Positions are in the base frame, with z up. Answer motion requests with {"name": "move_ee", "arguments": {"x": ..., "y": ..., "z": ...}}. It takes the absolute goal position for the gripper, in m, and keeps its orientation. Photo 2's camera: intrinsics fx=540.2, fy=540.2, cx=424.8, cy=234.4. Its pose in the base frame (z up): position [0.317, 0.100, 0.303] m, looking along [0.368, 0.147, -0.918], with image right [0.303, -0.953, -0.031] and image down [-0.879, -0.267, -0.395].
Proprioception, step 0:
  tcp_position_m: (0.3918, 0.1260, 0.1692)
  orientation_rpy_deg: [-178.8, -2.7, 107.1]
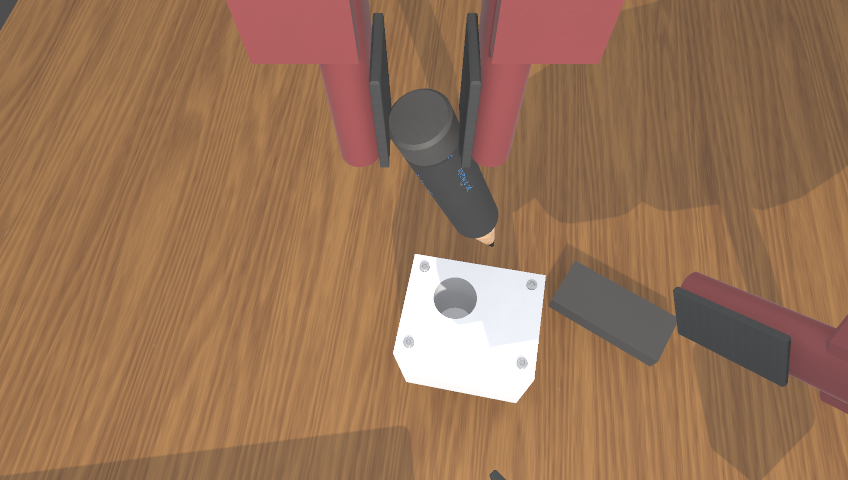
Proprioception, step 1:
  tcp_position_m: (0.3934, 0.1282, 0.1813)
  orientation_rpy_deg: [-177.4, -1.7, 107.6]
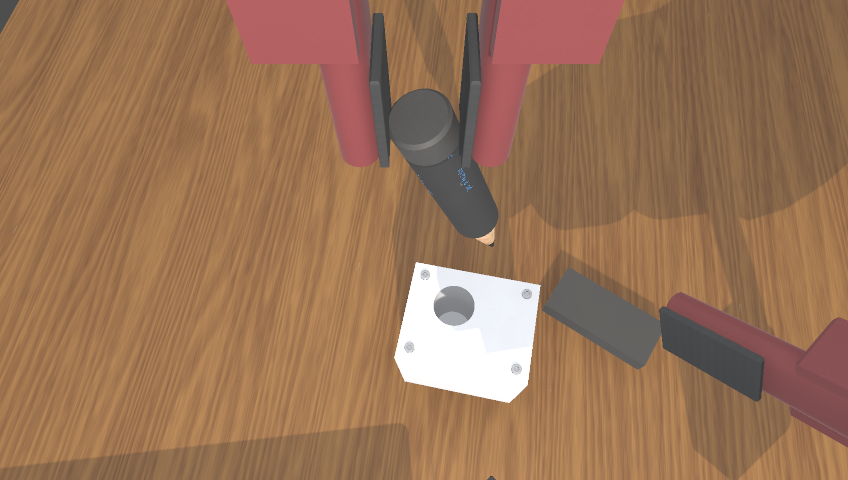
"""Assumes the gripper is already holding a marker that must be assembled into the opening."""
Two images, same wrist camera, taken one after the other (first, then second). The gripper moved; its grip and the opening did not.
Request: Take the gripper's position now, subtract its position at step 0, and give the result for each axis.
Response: (0.0016, 0.0022, 0.0121)
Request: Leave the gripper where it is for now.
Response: {"name": "move_ee", "arguments": {"x": 0.3934, "y": 0.1282, "z": 0.1813}}
